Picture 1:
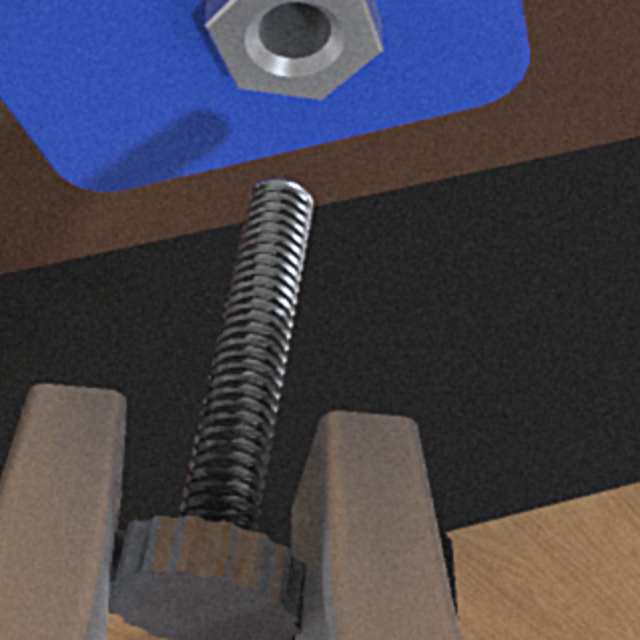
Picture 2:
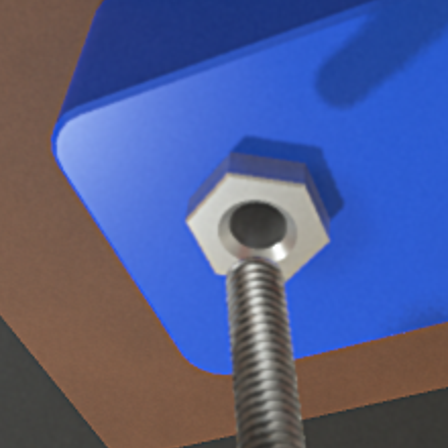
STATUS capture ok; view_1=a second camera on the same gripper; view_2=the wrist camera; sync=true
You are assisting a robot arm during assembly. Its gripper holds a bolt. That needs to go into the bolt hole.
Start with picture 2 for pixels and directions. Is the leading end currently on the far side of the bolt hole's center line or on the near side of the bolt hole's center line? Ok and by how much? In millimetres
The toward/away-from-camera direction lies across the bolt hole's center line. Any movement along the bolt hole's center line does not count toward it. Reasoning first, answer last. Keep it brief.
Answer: Picture 2: leading end at x=254, y=277, bolt hole at x=257, y=232
Picture 1: leading end at x=281, y=199, bolt hole at x=294, y=40
Let g be the gap along the axis, d the offset away from picture 2's camera, and s the offset to the right in picture 2
s ≈ 0.2 mm
In picture 2 it looks 5.9 mm out along the axis: 0.62 g + 0.78 d = 5.9
In picture 1 it looks 18.4 mm out along the axis: 0.67 g - 0.74 d - 0.11 s = 18.4
Solving: g = 19.1 mm, d = -7.6 mm
So: 7.6 mm to the near side
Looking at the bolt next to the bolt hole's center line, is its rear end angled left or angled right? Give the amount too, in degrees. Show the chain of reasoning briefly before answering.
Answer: Leading end at x=254, y=277
20 mm back along its center line: x=265, y=388
If it were straight, that would be at x=243, y=386
The difference has a component of 22.3 px right
At about 8.25 px/mm, that's 22.3 / 8.25 = 2.7 mm
Its rear end leans asin(2.7 / 20) = 8° that way, so its leading end points left
So: 8 degrees right
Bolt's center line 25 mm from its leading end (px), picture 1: x=247, y=370
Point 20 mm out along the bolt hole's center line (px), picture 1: x=293, y=161
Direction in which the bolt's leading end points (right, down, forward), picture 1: [0.18, -0.81, 0.56]
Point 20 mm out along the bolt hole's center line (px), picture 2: x=248, y=322
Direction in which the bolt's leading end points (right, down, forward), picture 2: [-0.09, -0.77, 0.63]
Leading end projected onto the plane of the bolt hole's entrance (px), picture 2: x=262, y=191
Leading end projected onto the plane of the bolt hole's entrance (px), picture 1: x=283, y=85
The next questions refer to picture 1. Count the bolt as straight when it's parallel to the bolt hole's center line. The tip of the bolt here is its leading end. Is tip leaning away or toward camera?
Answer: away
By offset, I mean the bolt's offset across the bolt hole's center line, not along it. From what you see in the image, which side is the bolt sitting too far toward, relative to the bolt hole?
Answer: The left
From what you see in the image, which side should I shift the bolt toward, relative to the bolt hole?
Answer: The right
